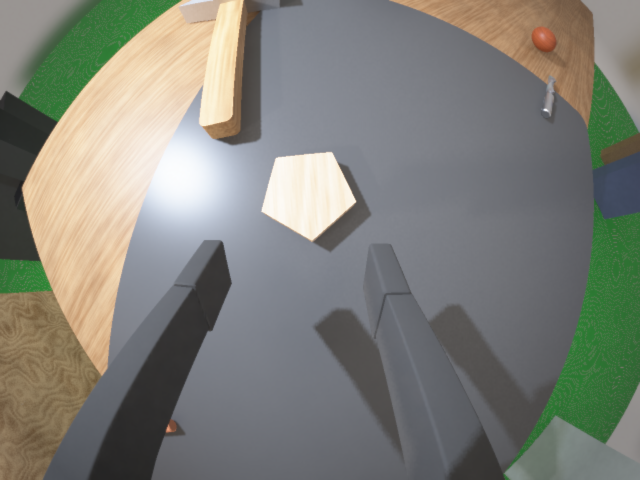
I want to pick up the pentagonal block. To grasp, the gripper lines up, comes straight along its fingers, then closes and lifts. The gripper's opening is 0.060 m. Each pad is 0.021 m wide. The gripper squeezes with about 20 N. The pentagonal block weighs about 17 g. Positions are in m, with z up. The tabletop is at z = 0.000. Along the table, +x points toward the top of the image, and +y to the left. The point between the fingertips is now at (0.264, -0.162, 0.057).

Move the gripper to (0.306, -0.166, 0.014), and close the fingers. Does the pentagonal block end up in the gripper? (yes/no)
no
